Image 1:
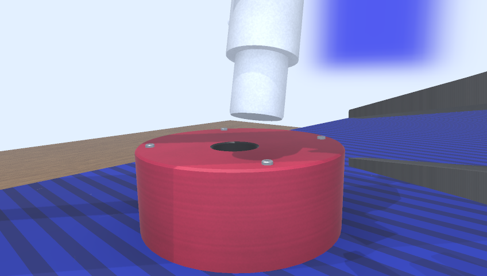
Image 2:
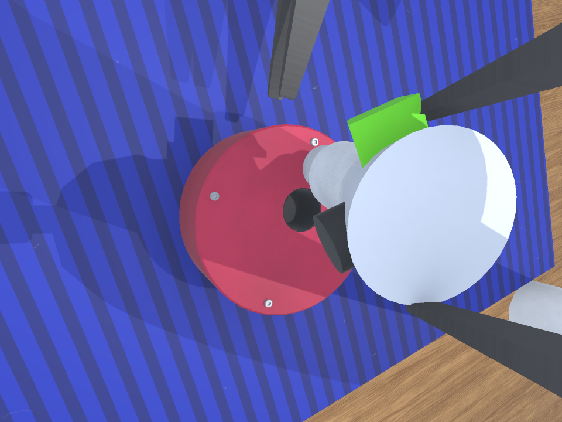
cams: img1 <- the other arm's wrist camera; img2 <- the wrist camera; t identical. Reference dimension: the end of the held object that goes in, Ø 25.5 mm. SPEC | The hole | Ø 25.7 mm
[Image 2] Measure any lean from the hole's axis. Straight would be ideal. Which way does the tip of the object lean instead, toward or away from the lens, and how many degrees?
Away from the lens, 11°
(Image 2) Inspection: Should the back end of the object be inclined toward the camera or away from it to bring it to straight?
The back end should be inclined 11° away from the camera.
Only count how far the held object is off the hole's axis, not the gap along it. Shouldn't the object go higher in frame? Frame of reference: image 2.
No
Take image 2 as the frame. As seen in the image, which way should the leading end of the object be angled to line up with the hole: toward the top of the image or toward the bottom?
bottom
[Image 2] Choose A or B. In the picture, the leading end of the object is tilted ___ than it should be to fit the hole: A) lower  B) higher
B
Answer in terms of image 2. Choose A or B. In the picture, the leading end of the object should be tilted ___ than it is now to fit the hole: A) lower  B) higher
A
